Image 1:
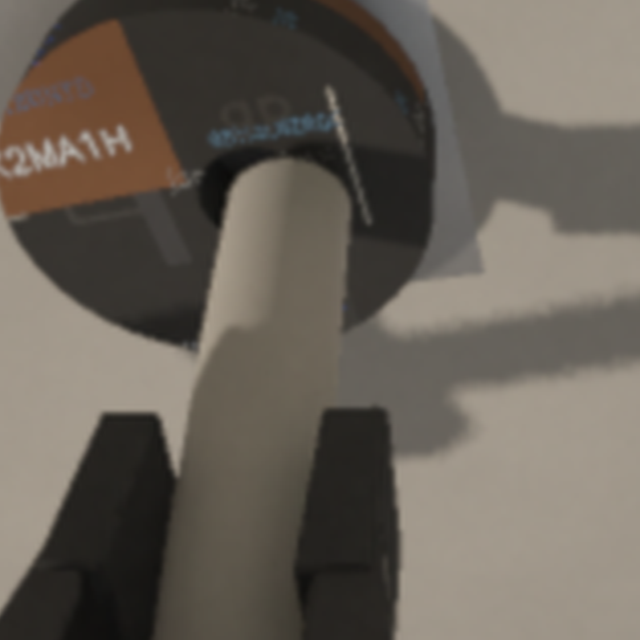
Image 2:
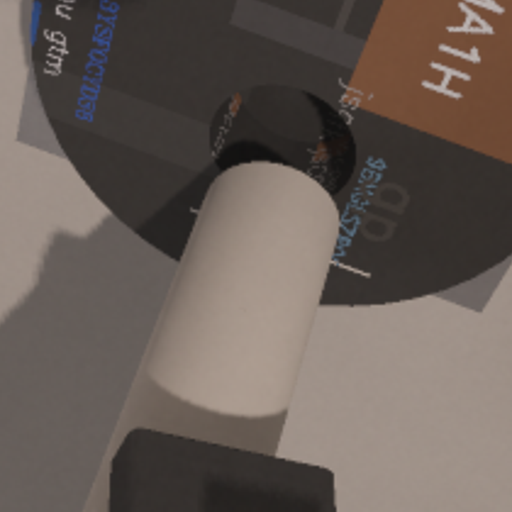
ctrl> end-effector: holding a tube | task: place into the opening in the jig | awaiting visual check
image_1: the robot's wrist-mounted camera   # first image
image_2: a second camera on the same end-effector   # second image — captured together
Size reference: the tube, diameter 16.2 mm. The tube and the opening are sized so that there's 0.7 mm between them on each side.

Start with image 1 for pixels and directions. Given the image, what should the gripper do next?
Shift the tube 4.5 mm left and 3.9 mm farther from the camera. Then slide it straight in.
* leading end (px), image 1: (289, 207)
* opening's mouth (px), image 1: (258, 197)
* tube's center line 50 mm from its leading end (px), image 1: (249, 531)
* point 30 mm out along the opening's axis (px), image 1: (226, 360)
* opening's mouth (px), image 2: (281, 148)
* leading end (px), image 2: (271, 216)
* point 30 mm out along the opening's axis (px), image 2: (218, 324)
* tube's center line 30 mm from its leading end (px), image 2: (208, 405)
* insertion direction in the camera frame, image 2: [0.27, -0.71, 0.65]
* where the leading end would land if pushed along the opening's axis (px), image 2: (281, 188)
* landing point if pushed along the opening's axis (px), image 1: (294, 181)
